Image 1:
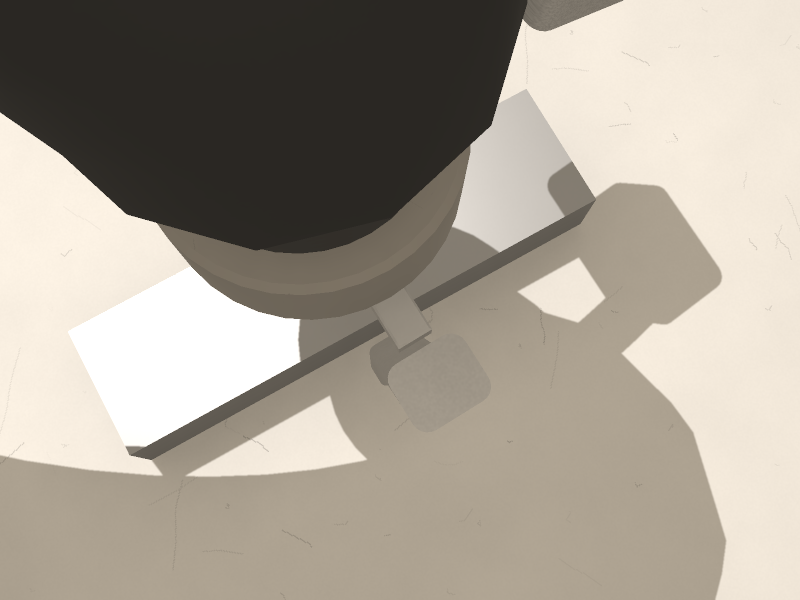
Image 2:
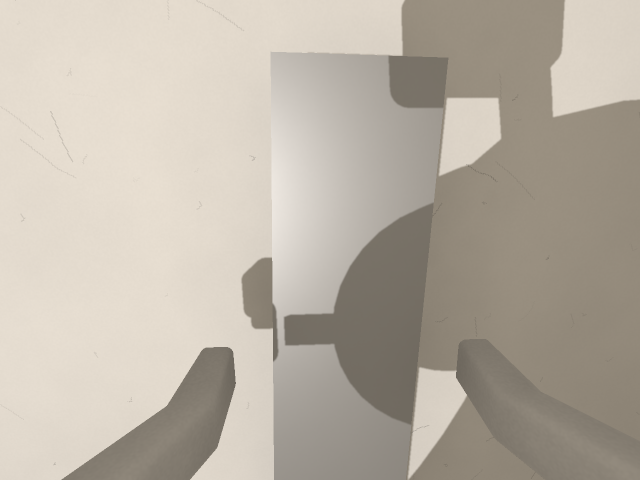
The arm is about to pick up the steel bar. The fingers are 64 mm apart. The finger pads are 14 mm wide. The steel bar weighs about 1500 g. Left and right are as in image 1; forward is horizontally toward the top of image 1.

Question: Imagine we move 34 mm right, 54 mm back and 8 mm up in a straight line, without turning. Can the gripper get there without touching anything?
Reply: Yes
